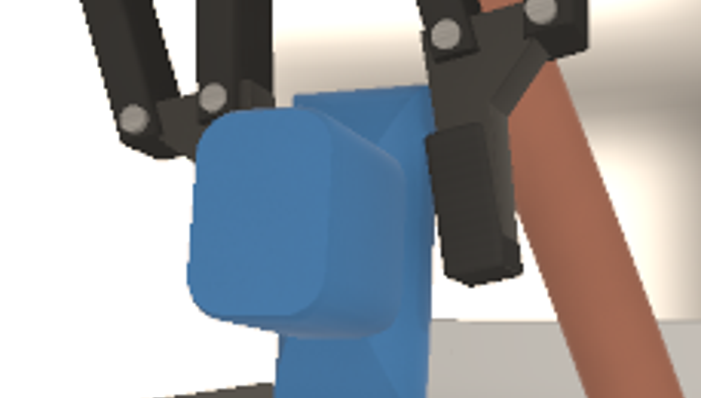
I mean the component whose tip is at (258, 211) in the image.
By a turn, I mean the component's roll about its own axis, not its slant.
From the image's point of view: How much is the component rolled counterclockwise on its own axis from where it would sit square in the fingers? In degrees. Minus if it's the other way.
-10
